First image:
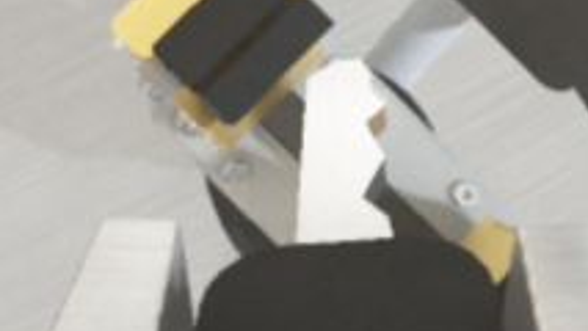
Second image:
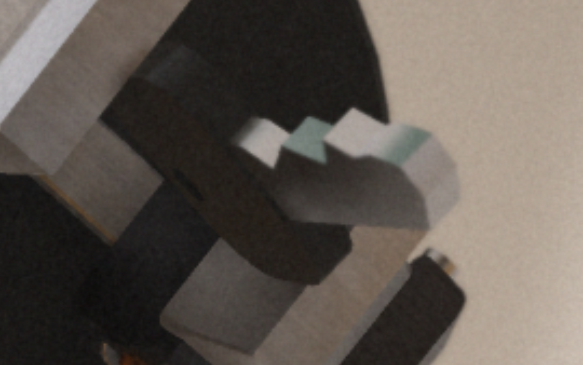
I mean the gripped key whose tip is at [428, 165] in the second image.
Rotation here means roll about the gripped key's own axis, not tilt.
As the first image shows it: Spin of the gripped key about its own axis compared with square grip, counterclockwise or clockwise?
counterclockwise

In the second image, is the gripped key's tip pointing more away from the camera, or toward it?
toward
